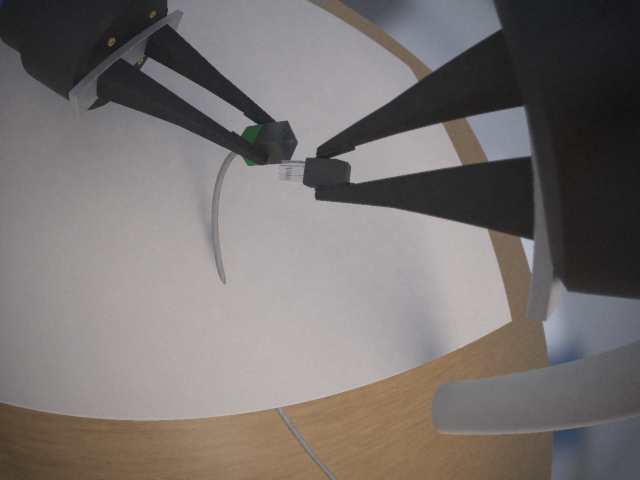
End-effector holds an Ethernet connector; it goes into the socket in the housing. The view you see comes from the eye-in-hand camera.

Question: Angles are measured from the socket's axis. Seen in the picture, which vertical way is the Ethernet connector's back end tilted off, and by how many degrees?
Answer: Down, 5°

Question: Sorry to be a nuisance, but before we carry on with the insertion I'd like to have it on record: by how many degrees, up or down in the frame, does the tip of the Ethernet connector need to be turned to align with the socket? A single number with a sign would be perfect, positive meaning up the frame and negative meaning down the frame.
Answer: -5°

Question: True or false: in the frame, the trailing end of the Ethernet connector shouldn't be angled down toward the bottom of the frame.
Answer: True

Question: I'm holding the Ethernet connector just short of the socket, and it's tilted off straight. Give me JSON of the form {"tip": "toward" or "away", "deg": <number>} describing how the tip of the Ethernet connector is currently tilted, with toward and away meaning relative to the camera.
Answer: {"tip": "toward", "deg": 5}

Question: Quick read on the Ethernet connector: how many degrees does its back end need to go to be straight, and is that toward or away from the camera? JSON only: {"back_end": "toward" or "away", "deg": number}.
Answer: {"back_end": "toward", "deg": 5}

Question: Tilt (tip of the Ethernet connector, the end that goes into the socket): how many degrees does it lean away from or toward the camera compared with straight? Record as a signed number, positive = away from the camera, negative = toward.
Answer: -5°

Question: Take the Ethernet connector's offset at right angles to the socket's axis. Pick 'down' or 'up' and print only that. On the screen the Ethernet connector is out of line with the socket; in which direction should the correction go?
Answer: up

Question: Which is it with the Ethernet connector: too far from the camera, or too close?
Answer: Too close to the camera, 10 mm.

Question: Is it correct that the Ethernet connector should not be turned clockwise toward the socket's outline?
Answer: No

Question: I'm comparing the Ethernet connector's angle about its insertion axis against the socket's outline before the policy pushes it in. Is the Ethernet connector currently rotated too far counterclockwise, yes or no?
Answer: Yes.
